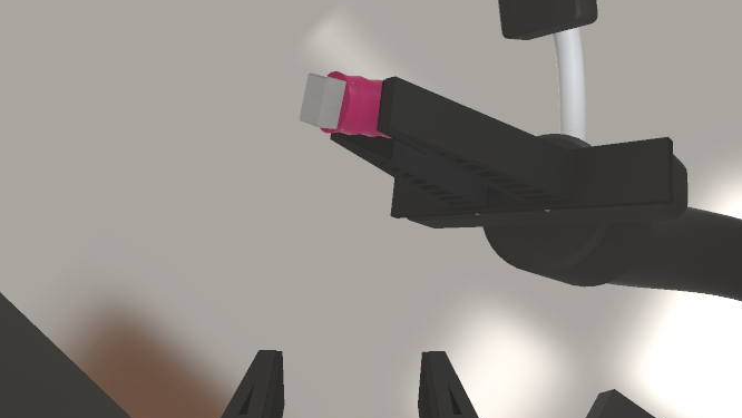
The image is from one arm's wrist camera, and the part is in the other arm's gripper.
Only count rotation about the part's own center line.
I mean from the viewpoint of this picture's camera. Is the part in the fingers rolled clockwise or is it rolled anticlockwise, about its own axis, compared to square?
clockwise
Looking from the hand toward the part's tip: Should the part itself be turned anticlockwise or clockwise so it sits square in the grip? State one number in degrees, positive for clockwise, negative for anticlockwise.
+22
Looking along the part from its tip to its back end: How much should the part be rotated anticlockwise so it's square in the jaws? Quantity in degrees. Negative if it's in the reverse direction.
+22
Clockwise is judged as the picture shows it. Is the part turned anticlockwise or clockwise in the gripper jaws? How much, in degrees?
clockwise, 22°
